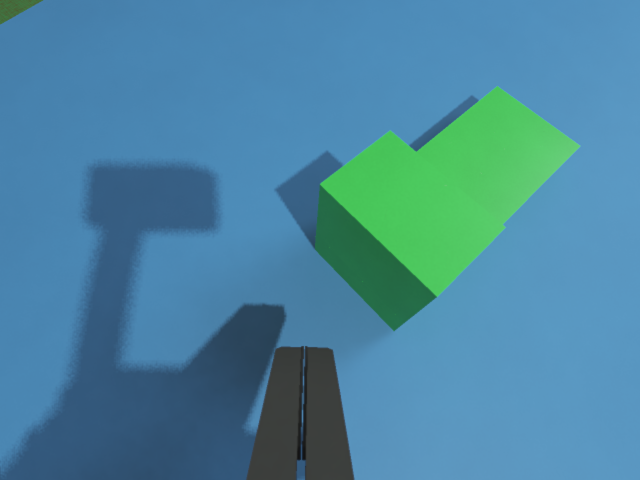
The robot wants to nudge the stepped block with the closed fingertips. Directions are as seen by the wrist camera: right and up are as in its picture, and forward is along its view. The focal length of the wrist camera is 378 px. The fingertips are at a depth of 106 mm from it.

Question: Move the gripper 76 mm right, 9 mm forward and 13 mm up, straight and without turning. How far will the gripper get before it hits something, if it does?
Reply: All the way

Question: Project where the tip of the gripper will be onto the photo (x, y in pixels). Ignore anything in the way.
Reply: (556, 302)
